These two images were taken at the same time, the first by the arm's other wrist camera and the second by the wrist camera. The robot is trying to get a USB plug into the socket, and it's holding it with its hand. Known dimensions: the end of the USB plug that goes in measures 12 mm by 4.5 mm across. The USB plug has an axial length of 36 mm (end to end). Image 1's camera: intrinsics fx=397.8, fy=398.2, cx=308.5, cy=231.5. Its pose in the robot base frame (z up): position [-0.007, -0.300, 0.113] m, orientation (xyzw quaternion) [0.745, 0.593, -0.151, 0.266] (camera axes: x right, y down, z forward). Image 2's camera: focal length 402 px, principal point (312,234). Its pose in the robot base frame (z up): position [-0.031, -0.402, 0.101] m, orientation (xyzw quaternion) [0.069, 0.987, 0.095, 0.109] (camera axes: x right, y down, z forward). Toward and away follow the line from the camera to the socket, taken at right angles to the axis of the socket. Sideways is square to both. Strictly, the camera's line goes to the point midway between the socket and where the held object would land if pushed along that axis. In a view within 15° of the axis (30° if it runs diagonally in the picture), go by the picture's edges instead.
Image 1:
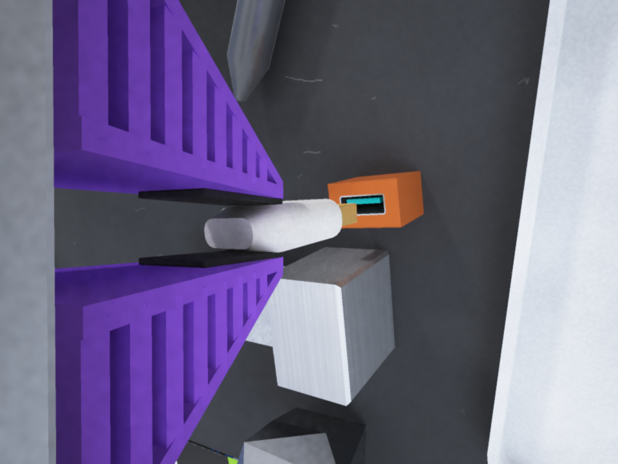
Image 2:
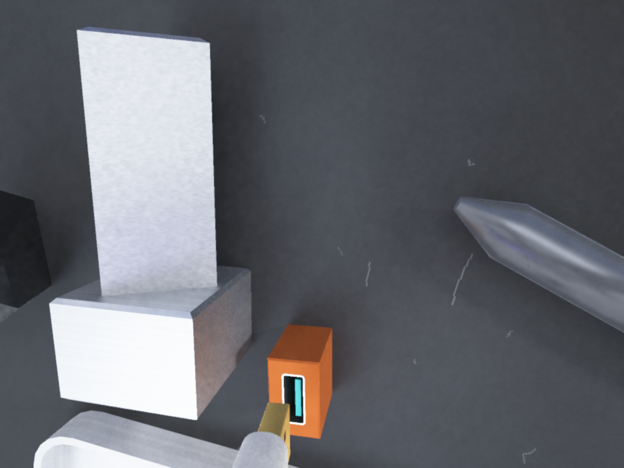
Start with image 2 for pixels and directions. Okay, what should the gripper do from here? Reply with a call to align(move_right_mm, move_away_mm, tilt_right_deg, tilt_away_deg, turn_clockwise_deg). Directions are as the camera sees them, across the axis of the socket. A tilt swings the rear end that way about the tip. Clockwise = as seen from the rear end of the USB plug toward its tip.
align(0.5, 1.3, -5, 2, -1)

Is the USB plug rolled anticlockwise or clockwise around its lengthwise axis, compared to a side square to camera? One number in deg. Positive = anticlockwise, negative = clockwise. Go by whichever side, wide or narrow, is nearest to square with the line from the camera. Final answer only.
15
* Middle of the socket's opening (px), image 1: (362,205)
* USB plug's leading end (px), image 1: (334,213)
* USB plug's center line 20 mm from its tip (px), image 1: (284,222)
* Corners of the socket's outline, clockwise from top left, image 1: (340,197), (383,194), (384,213), (342,214)
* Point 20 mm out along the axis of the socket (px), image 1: (323,219)
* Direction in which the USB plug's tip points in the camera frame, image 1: [0.55, -0.13, 0.82]
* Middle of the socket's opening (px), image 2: (293,399)
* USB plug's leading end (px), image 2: (279,428)
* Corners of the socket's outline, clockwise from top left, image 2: (283,374), (303,377), (303,423), (284,421)
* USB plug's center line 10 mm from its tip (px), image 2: (268,464)
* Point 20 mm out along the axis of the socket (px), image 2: (267,462)
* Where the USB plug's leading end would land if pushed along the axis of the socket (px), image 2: (293,394)
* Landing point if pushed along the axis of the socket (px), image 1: (357,205)
